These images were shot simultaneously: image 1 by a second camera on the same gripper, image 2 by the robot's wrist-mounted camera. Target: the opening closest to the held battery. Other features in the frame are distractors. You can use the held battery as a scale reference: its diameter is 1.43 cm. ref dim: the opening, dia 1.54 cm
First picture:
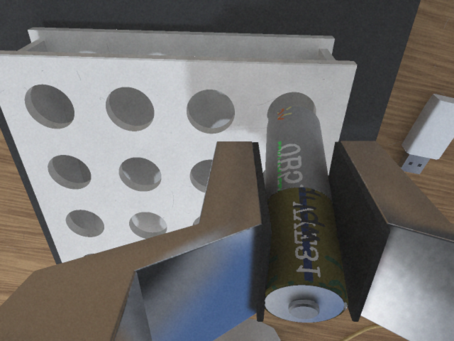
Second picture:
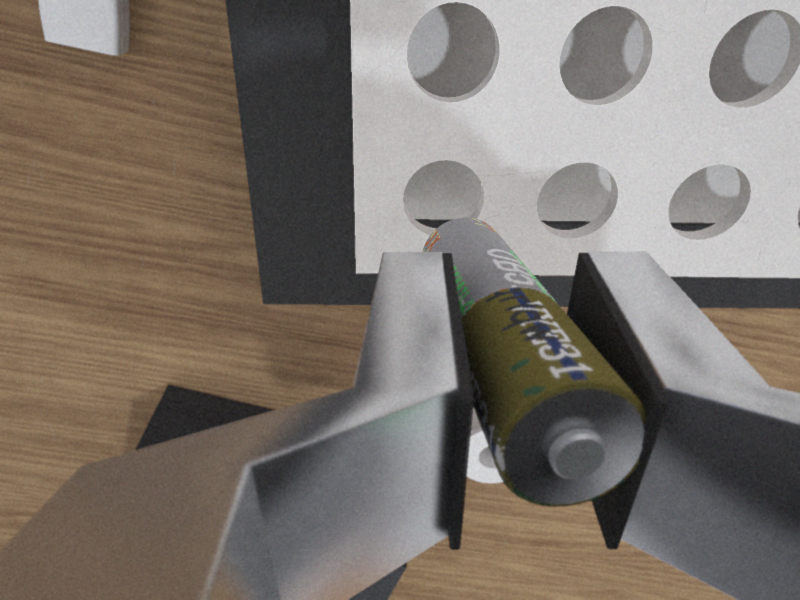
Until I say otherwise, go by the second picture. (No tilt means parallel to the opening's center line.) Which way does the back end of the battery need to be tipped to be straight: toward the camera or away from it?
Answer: The back end needs to be tipped away from the camera.
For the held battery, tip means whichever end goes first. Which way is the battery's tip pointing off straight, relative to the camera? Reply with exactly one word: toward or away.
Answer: away
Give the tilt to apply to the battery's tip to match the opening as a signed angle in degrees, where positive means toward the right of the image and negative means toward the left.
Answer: +6°
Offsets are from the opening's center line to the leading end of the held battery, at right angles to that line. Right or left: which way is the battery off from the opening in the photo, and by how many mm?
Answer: Right, 0.9 mm
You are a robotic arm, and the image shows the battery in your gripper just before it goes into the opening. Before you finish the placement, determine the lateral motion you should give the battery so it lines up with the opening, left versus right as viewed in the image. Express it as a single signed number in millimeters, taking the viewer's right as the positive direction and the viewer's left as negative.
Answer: -0.9 mm
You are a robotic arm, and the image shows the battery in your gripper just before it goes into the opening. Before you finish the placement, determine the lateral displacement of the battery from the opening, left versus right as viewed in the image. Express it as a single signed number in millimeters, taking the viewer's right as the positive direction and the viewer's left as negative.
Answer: +0.9 mm
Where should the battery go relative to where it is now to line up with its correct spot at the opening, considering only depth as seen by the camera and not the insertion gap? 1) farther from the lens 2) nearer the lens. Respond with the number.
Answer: 2
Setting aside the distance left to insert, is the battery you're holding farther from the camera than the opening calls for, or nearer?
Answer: Farther
